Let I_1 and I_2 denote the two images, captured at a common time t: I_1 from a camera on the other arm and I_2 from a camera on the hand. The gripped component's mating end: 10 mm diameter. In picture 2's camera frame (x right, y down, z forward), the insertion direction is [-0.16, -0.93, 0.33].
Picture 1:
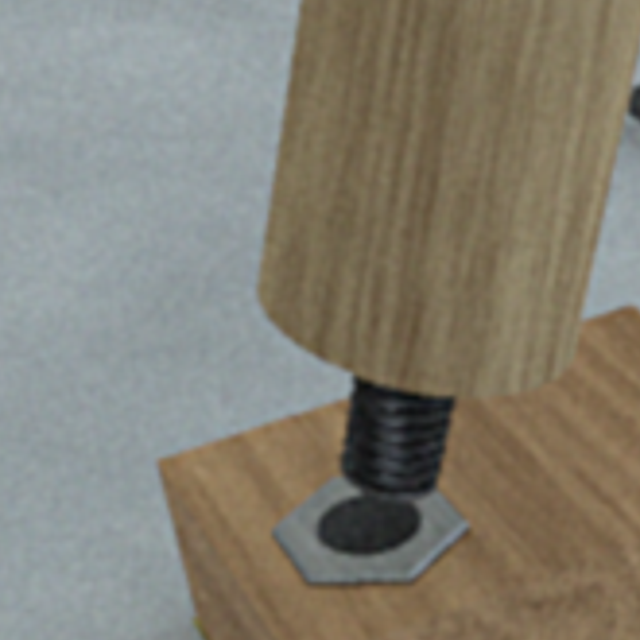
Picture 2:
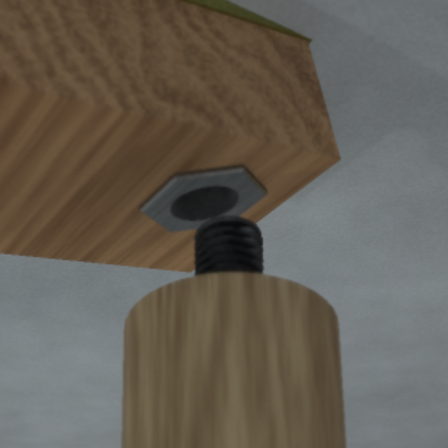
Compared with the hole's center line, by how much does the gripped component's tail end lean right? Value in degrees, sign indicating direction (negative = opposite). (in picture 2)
-9

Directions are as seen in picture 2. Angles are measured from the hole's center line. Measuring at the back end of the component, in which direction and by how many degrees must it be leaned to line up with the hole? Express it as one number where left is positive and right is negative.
-9°

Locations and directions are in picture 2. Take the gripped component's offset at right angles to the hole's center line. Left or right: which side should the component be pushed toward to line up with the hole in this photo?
left

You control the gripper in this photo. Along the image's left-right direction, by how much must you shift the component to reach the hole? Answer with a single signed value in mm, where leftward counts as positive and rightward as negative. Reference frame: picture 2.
+2.5 mm

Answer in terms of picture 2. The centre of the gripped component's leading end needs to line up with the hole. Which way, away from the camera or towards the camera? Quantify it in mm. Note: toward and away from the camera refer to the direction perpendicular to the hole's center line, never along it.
Away, 4.4 mm

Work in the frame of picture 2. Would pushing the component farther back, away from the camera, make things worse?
No

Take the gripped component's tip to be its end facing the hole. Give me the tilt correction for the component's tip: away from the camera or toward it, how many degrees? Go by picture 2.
Toward the camera, 14°

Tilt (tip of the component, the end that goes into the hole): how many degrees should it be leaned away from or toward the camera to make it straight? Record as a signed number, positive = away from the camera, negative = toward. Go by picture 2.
-14°
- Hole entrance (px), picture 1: [369, 524]
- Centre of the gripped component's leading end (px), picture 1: [388, 475]
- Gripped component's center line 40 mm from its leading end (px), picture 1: [468, 40]
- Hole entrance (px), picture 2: [204, 204]
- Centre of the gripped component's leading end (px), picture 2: [228, 235]
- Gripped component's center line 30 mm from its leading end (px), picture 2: [232, 424]
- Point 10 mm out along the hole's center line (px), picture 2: [216, 262]
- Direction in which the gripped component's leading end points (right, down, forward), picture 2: [0.03, -0.85, 0.52]
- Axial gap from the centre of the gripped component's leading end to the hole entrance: 8.1 mm
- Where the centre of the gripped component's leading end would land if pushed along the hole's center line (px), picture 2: [217, 187]
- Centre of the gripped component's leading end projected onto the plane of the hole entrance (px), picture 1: [398, 545]
